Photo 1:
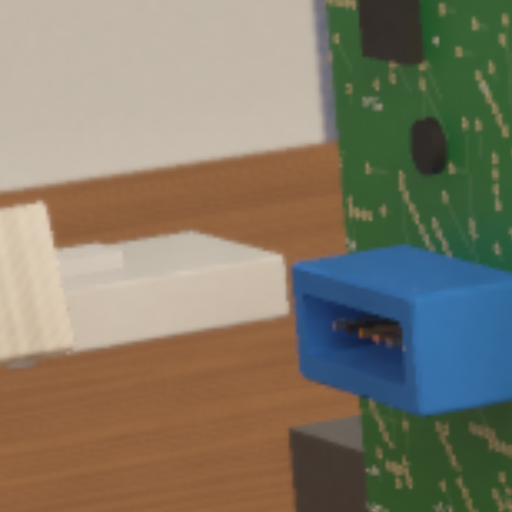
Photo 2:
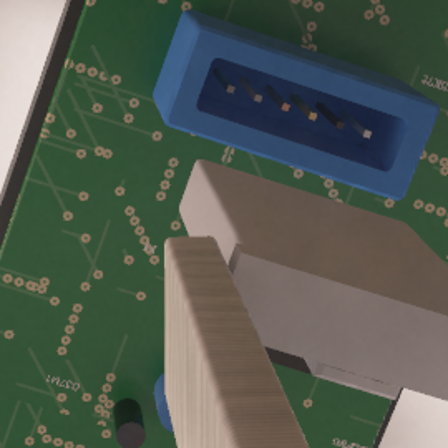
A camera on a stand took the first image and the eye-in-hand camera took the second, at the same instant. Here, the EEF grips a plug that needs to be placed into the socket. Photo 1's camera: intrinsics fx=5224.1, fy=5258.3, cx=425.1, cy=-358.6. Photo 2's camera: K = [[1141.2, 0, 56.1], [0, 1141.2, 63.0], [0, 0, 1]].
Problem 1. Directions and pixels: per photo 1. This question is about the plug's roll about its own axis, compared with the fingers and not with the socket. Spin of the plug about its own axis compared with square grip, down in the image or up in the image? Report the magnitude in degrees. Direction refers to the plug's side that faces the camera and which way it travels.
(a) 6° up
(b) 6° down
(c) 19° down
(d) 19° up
c
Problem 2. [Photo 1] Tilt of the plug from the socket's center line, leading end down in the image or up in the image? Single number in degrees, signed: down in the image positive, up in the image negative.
0
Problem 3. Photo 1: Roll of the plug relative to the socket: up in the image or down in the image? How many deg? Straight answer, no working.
1° up
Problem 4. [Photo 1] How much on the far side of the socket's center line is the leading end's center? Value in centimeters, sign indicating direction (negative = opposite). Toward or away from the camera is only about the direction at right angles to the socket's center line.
-0.2
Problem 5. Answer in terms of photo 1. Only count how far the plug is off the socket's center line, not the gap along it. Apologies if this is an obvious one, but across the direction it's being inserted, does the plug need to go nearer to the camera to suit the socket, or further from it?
further
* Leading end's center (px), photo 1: (240, 272)
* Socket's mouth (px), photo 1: (353, 338)
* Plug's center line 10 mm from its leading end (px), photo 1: (138, 289)
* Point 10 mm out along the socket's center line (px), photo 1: (253, 355)
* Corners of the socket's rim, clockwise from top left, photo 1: (302, 292), (401, 322), (406, 386), (307, 354)
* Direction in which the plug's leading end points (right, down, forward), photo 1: [0.90, -0.10, 0.43]
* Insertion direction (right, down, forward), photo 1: [0.90, -0.10, 0.43]
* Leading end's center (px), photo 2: (293, 217)
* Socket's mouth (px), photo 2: (302, 115)
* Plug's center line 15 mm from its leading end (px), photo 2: (334, 276)
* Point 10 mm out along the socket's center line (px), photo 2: (327, 140)
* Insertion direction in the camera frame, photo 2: [-0.02, -0.19, 0.98]
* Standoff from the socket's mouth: 1.1 cm
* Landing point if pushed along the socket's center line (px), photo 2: (269, 183)
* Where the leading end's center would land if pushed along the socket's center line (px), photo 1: (349, 254)
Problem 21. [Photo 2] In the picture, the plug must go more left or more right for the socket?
More right
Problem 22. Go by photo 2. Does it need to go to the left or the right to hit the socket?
right
